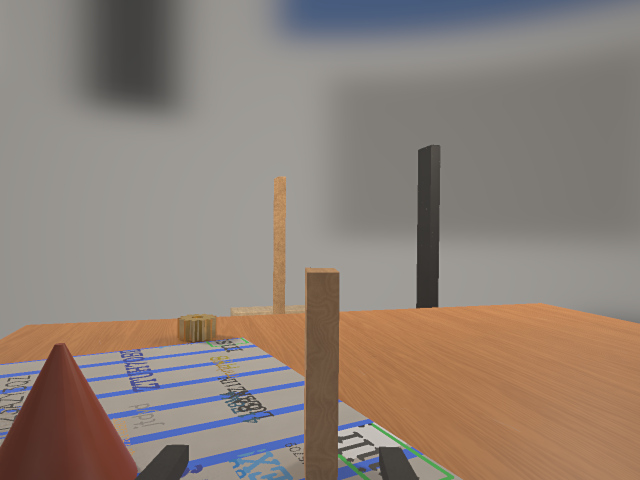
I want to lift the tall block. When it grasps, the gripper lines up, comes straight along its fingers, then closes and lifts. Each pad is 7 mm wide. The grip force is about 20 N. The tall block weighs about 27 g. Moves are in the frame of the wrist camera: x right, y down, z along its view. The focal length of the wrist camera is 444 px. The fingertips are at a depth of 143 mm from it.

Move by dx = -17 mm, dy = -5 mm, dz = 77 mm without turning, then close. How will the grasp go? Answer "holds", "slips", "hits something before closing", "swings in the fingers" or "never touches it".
hits something before closing

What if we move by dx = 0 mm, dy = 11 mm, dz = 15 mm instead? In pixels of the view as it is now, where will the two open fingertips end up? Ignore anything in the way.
(202, 464) and (374, 466)
